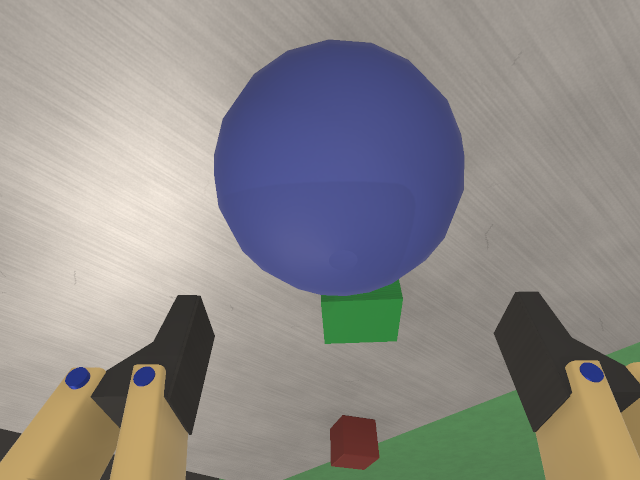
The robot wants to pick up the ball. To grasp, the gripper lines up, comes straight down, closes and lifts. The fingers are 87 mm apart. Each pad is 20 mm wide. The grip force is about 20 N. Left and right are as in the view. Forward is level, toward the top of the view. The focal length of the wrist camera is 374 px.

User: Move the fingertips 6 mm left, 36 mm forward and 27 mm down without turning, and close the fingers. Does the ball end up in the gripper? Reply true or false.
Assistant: true

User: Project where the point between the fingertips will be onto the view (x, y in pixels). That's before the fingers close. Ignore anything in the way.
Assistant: [334, 160]

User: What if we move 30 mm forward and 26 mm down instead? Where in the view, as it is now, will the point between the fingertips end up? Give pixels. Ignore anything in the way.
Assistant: [354, 179]

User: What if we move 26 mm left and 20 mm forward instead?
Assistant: [260, 267]

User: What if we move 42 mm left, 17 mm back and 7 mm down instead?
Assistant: [226, 328]
